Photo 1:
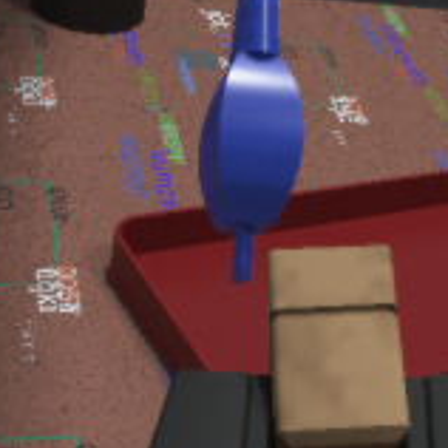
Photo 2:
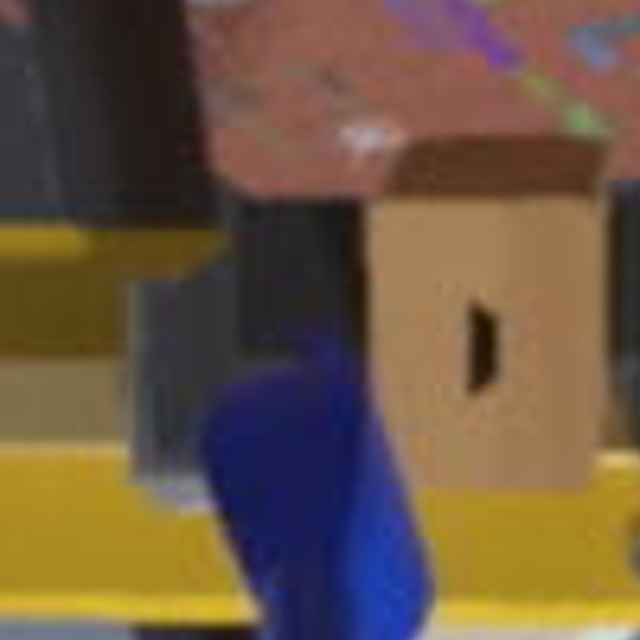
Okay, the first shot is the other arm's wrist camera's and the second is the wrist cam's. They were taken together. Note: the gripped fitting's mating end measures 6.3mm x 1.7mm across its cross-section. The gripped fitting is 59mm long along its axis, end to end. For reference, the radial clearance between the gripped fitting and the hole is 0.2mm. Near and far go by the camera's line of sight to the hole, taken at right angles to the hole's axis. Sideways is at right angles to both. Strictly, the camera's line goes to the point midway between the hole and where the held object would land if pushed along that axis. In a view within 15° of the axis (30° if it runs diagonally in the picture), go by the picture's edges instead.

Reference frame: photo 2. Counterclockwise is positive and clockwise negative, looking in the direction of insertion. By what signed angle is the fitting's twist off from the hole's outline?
+13°
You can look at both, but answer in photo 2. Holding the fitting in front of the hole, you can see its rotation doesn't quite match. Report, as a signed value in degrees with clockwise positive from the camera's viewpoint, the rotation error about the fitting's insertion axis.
-13 degrees
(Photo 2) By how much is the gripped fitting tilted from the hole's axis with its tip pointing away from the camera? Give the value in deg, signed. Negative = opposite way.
-16
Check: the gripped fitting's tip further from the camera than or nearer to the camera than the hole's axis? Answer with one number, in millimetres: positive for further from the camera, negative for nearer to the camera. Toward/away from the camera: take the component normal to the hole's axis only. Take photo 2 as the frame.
4.1
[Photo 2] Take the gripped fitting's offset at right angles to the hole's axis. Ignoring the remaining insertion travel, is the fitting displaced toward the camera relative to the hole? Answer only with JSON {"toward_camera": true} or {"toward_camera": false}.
{"toward_camera": false}
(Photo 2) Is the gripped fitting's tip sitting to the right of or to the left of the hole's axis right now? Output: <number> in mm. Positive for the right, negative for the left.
-9.6
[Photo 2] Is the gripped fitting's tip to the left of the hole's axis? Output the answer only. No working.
yes
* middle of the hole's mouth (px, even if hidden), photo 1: (325, 285)
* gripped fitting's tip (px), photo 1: (242, 281)
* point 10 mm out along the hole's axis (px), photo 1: (320, 216)
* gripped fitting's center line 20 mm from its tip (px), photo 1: (250, 125)
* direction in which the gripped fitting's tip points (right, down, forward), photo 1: [-0.04, 0.99, -0.15]
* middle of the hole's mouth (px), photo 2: (483, 348)
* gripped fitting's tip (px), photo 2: (324, 352)
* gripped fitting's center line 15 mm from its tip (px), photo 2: (320, 489)
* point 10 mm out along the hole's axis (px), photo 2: (469, 389)
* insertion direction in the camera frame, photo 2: [0.11, -0.35, 0.93]
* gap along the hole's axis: 1.2 mm
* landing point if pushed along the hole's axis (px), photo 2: (327, 347)
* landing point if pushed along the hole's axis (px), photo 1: (242, 289)
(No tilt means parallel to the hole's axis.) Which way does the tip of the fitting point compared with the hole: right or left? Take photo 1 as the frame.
Left
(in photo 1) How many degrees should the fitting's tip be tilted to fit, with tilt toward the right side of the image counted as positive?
6°
